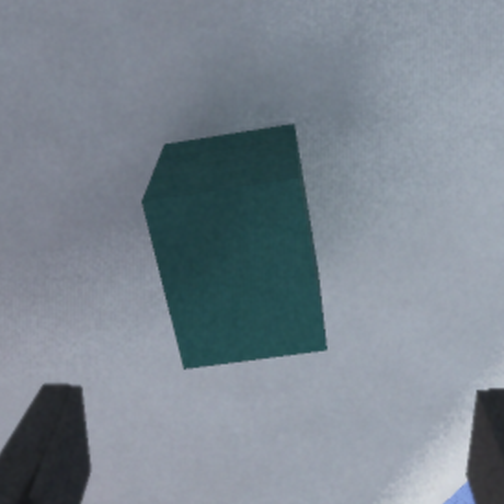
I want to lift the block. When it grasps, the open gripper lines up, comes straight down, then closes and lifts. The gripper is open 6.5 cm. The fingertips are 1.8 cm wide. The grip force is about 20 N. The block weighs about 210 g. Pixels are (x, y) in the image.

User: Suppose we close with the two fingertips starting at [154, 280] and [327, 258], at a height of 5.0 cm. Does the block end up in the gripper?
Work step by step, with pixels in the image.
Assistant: Way in: clear.
The fingers overlap it by 0.9 cm from their tips.
Width at the pads: 5.5 cm
Once gripped, the pads press on it head-on.
Weight: about 210 g
Center of mass: [241, 241], 0.1 cm horizontally from the middle of where it's gripped
The pads can hold that.
Answer: Yes
